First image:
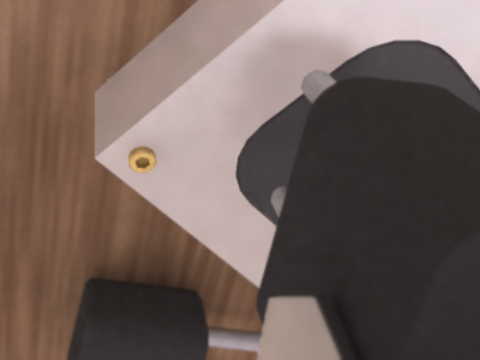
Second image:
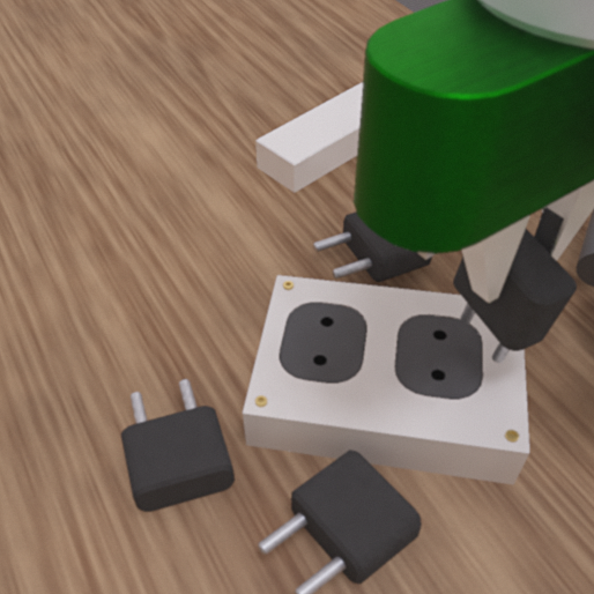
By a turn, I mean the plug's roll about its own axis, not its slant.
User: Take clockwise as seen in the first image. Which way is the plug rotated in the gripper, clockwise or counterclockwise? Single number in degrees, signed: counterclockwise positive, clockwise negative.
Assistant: -7

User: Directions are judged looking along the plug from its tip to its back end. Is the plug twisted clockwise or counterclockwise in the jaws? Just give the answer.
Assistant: Counterclockwise

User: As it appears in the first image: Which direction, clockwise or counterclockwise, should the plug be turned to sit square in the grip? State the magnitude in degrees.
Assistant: 7 degrees counterclockwise

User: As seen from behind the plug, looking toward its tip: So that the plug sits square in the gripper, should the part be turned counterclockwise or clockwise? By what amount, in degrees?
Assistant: 7 degrees counterclockwise
